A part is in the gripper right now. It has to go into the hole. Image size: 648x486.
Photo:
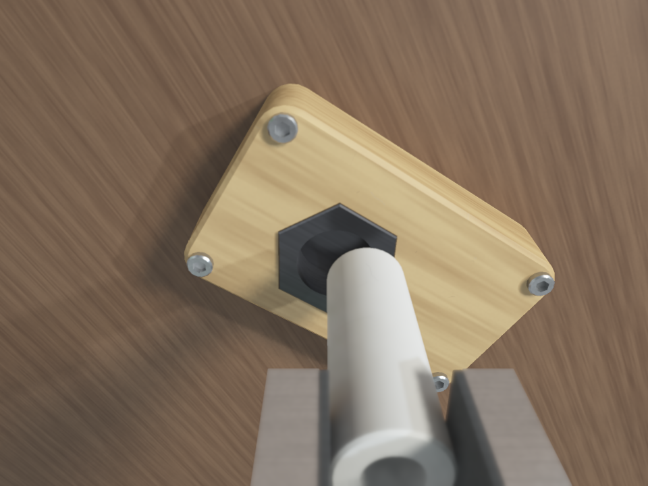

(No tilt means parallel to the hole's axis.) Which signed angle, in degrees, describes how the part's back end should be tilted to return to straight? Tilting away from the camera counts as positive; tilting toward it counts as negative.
+4°
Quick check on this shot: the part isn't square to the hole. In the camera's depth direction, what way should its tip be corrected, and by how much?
Toward the camera, 4°
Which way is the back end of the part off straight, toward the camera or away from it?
Toward the camera, by 4°.
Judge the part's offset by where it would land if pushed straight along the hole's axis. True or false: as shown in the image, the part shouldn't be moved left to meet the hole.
False
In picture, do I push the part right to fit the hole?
No
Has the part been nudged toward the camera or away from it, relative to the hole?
Toward it
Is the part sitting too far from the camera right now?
No
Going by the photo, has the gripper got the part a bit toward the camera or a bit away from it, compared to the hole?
A bit toward the camera, 5 mm.
